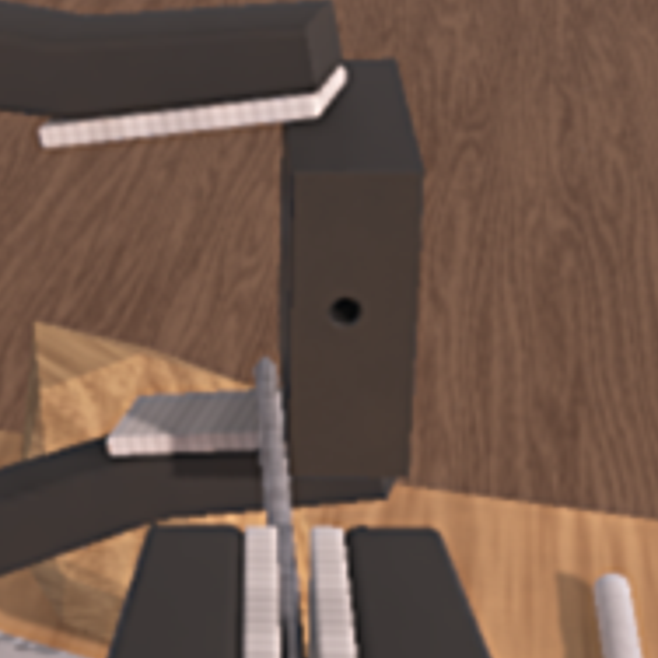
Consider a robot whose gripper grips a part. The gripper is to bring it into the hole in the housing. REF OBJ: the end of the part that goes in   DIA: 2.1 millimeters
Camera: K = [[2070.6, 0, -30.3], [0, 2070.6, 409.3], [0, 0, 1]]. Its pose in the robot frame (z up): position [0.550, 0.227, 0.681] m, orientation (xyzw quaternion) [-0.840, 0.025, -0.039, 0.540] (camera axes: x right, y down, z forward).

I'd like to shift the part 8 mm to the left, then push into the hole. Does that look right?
Not yet. That move goes the wrong way. Swing the part's back end 2 degrees further from the camera, pivoting on its tip. Move the part 8 mm to the right. Then guide it straight in.
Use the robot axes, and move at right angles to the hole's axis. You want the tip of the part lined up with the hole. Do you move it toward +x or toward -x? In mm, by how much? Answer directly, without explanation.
+x, 8 mm
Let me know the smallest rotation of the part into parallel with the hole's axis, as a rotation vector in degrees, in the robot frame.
[3, 0, -1]
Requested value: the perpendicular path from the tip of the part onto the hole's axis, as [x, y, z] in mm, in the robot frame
[7.9, -1.6, 1.0]
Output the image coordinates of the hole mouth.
[345, 312]
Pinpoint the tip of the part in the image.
[264, 357]
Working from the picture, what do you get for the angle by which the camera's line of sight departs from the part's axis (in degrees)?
22 degrees
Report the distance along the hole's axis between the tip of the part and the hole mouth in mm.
10 mm
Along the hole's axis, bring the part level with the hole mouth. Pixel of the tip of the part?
[262, 315]
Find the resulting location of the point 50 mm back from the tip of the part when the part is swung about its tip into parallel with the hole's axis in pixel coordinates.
[275, 639]
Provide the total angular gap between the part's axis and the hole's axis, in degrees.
3 degrees
